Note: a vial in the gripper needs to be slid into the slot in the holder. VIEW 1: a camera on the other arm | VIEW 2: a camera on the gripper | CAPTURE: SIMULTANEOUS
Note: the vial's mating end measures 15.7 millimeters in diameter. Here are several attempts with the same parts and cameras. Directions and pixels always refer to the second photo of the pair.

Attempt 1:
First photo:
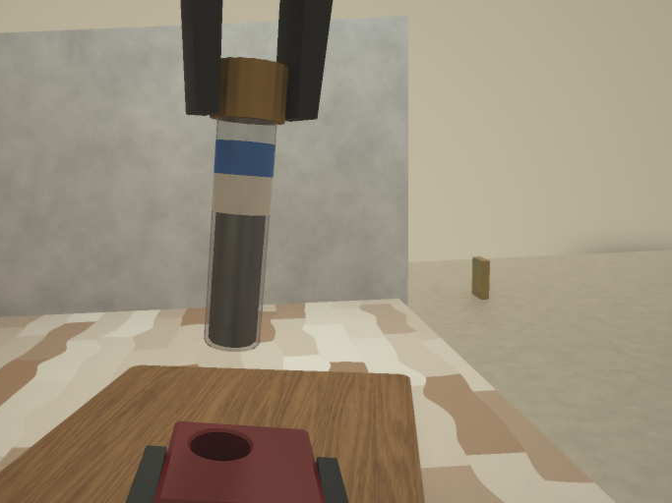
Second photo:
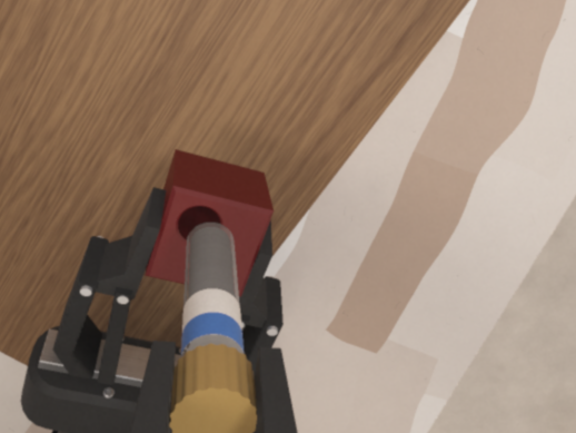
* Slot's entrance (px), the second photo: (199, 226)
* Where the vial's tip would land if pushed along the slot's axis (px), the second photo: (208, 205)
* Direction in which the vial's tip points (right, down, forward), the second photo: [-0.06, -0.38, 0.92]

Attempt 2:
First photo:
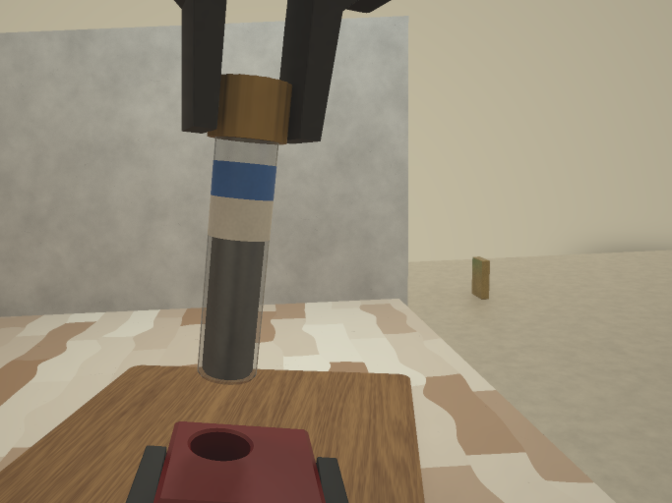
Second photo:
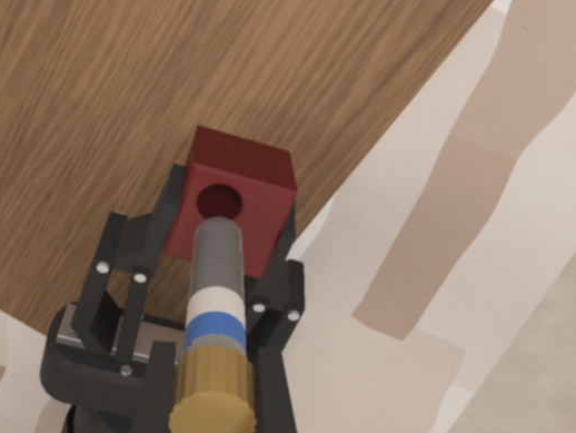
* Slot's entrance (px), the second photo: (219, 205)
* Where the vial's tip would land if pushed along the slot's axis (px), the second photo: (219, 205)
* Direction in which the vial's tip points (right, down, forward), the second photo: [-0.02, -0.42, 0.91]
